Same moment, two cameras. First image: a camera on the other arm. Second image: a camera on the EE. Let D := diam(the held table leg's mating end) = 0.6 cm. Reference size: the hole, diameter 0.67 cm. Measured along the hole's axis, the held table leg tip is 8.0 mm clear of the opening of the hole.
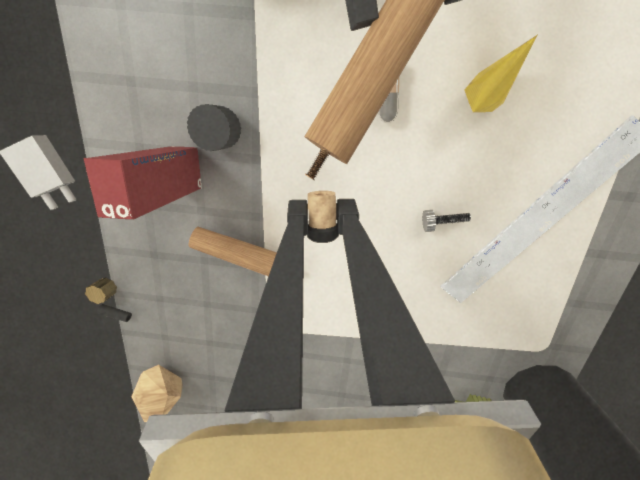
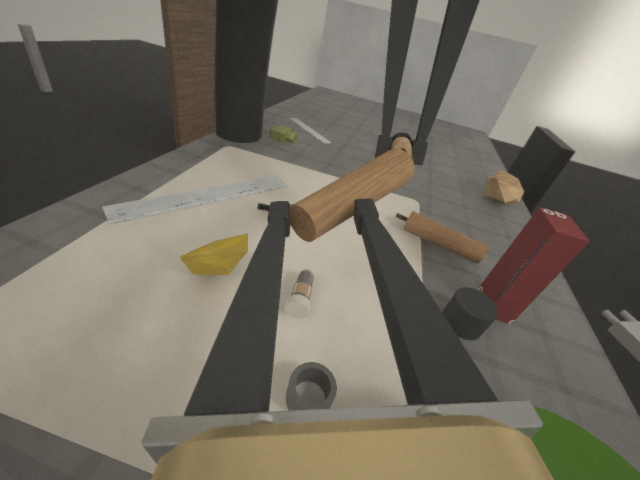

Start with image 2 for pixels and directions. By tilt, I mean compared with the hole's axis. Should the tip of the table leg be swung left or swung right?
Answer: It should be swung left.

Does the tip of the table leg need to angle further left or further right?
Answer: Further left

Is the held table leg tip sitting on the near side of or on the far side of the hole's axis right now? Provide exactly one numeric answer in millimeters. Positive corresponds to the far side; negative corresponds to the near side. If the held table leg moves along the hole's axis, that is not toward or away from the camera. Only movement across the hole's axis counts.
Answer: +2.6
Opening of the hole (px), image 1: [321, 193]
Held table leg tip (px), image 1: [309, 177]
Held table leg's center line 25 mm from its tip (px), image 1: [336, 132]
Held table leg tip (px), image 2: [410, 159]
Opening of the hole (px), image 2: [401, 153]
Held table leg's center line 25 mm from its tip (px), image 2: [389, 171]
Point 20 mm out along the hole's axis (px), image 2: [403, 163]
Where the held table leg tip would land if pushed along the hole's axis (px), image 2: [409, 155]
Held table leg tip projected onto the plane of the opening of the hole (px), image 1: [310, 193]
